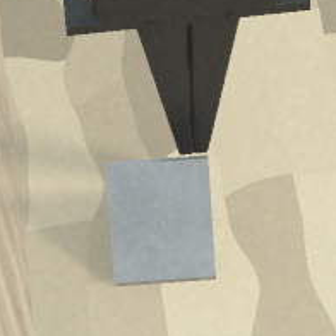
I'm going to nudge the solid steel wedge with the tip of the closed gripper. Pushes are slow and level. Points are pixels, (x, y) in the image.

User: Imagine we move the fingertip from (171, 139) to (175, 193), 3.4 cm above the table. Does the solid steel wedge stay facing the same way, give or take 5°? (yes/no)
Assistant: no
